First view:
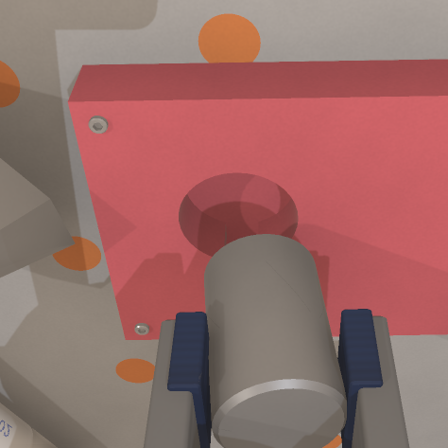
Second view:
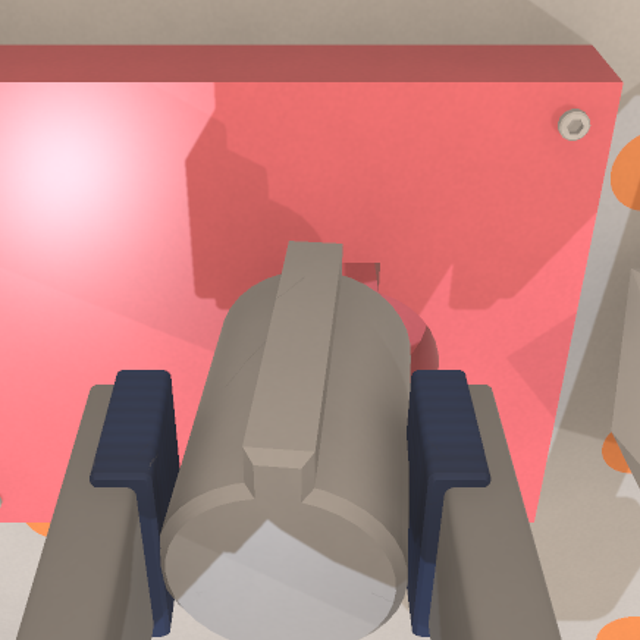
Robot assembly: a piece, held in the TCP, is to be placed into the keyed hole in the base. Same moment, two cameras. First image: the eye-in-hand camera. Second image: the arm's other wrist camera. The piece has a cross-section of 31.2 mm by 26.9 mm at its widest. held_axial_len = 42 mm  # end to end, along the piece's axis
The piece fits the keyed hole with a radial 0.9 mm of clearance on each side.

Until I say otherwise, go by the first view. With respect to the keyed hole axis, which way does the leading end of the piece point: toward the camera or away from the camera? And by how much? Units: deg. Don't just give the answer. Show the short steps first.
If it were straight, the piece would be seen about 47° from end-on
It's seen about 46° from end-on
Its rear end leans 47 - 46 = 1° toward the camera, so its leading end points away from the camera
Answer: 1° away

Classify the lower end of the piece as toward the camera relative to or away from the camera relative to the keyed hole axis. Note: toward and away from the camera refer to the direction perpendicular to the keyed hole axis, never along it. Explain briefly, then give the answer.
The first view: leading end at (259, 272), keyed hole at (238, 219)
The second view: leading end at (315, 347), keyed hole at (345, 367)
Let g be the gap along the axis, d the offset away from the first view's camera, and s the offset to the right in the first view
s ≈ 5.4 mm
In the first view it looks 12.4 mm out along the axis: 0.67 g + 0.74 d - 0.02 s = 12.4
In the second view it looks -3.2 mm out along the axis: 0.6 g - 0.79 d - 0.11 s = -3.2
Solving: g = 8.2 mm, d = 9.5 mm
Answer: away
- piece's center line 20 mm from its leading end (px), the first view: (269, 337)
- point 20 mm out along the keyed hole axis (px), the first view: (236, 281)
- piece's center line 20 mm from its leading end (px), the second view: (300, 442)
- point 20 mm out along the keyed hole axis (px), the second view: (351, 454)
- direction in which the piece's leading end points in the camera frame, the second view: [0.11, -0.58, 0.81]
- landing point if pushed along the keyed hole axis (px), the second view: (314, 315)
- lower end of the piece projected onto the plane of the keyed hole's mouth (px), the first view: (259, 248)
